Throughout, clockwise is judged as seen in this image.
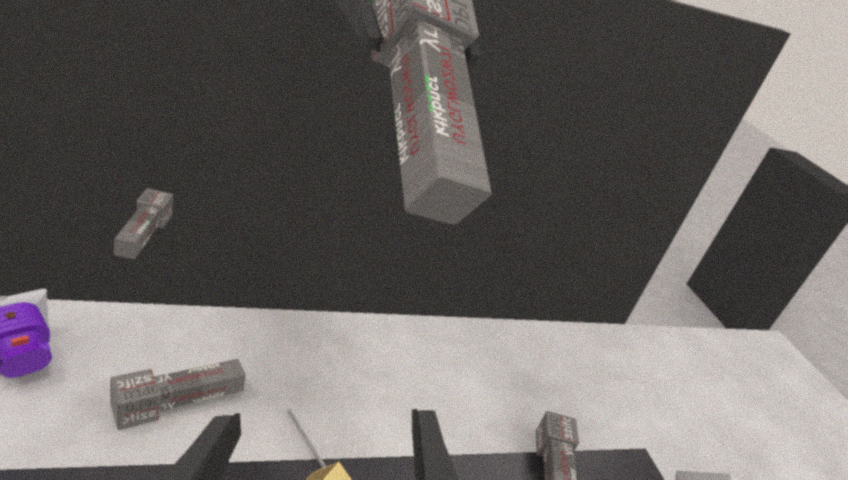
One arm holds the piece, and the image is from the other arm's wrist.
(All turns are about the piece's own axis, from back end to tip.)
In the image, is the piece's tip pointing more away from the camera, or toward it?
toward

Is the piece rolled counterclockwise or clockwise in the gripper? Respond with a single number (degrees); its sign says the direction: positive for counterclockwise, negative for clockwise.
-15.7
